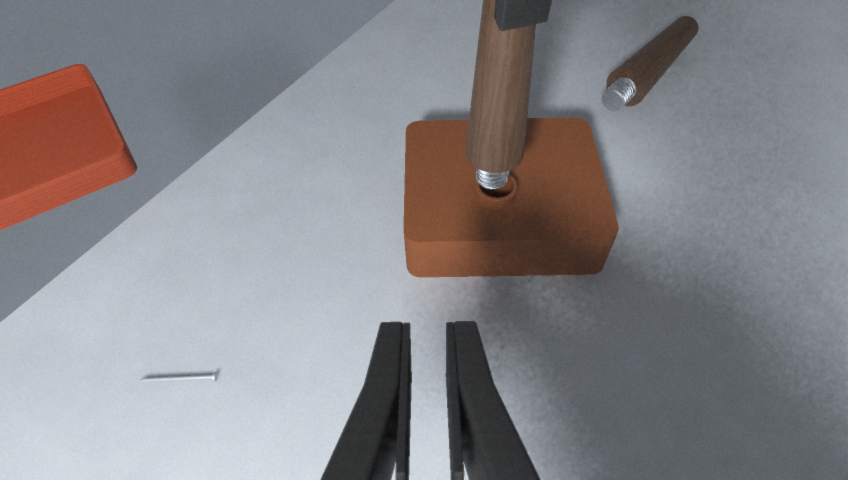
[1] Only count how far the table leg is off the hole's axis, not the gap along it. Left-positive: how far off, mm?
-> 2.6 mm
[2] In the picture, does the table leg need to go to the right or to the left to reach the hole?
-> It needs to go to the right.
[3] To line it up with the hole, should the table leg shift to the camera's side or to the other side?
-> the other side
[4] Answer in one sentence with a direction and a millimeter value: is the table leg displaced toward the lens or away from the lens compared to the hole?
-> It is displaced 3.2 mm toward the lens.
